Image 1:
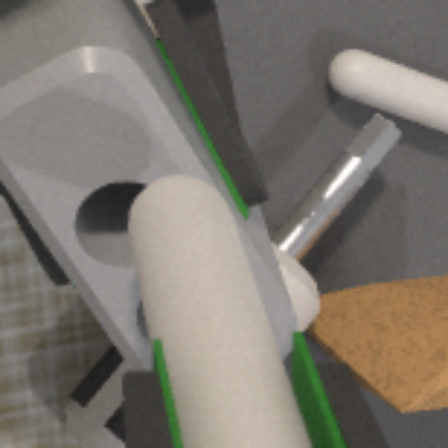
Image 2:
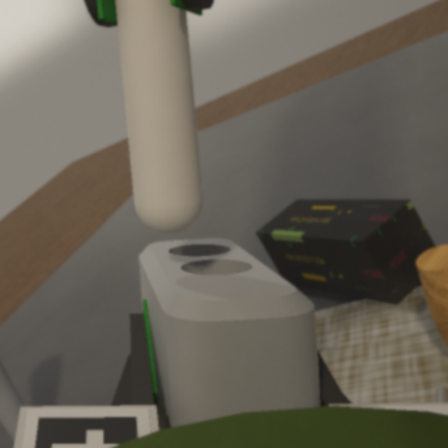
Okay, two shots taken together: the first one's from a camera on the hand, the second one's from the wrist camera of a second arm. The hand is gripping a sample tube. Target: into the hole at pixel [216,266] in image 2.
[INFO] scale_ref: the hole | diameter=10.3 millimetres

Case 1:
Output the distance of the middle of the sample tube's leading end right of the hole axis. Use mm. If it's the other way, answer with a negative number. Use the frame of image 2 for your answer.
-6.0
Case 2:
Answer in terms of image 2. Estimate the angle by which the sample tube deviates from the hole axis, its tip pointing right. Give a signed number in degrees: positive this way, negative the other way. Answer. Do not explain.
1
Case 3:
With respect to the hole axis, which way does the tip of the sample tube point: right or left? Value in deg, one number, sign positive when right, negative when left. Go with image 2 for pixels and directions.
1
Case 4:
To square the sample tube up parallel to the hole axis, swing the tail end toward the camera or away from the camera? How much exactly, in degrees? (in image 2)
Away, 1°
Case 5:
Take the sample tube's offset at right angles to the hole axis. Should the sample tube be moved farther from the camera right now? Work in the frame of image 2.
Yes
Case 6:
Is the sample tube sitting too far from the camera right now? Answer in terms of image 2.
No
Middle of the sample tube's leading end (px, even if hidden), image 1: [173, 202]
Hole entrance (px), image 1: [124, 224]
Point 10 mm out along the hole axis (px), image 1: [133, 279]
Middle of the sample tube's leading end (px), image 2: [171, 233]
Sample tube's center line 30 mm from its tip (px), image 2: [152, 22]
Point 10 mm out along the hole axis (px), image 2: [211, 199]
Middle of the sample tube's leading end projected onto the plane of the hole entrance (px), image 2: [174, 274]
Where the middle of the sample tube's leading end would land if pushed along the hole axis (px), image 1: [166, 171]
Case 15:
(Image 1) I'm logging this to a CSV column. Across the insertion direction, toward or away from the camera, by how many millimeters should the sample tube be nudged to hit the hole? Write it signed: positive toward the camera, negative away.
-5.3
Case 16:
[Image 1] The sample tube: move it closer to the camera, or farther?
Farther
